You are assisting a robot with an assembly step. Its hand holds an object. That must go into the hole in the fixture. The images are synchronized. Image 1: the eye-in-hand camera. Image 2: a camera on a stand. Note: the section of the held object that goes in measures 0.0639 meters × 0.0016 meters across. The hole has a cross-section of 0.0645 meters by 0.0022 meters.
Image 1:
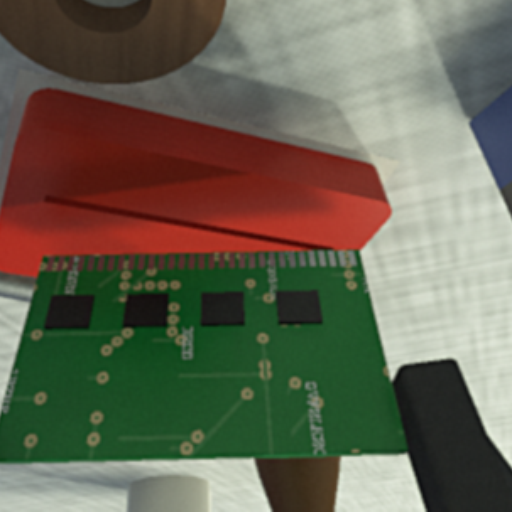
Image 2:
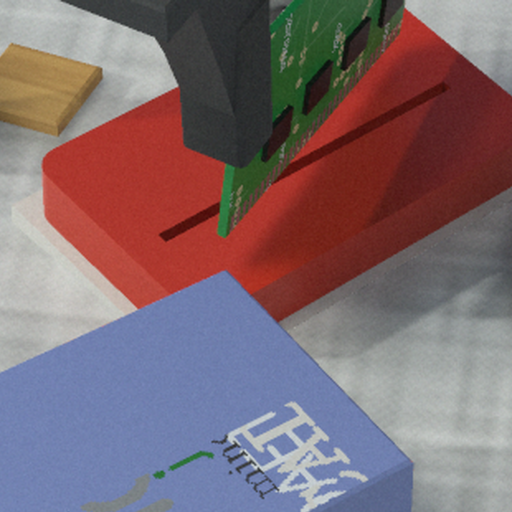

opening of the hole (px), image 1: (199, 226)
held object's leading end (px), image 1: (201, 254)
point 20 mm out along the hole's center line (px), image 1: (204, 313)
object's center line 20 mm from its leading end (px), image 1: (200, 347)
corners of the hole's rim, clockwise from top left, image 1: (48, 195), (332, 247), (327, 252), (46, 202)
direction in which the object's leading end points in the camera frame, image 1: [-0.02, -0.63, 0.78]
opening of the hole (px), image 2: (310, 158)
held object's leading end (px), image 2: (312, 129)
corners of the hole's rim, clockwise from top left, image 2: (160, 232), (440, 82), (448, 89), (168, 240)
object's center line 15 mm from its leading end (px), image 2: (323, 63)
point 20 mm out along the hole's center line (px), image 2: (316, 73)
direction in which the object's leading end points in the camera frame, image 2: [-0.20, 0.66, 0.73]
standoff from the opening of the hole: 7.1 mm
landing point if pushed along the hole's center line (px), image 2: (310, 159)
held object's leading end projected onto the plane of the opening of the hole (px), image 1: (200, 226)
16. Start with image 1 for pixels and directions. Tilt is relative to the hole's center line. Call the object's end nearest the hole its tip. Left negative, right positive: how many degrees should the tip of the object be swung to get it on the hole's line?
-3°
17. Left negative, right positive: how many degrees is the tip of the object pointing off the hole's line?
3°
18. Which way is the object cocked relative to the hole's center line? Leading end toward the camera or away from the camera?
away
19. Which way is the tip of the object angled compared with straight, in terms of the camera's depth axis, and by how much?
Away from the camera, 2°
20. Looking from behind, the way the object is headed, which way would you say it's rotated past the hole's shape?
Counterclockwise.
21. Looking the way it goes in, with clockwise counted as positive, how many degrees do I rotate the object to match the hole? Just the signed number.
+22
